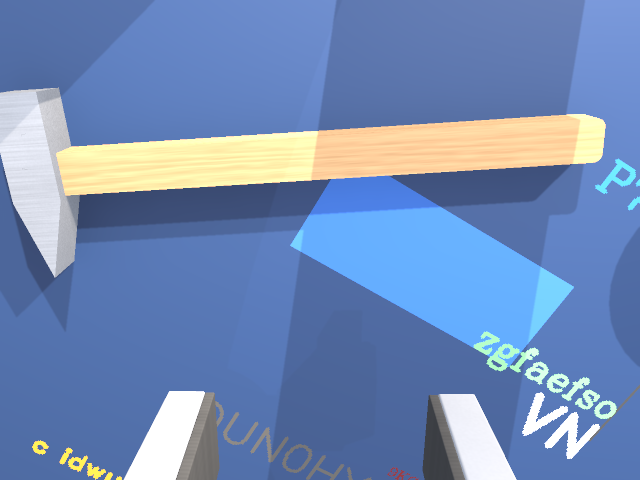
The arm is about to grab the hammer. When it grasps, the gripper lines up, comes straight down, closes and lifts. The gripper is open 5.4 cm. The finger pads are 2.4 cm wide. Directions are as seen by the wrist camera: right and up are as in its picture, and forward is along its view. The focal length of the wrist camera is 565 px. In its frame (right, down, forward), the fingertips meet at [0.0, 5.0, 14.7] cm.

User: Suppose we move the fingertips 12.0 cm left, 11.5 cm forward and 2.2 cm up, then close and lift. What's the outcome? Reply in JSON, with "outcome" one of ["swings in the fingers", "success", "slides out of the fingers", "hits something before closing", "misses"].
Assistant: {"outcome": "misses"}
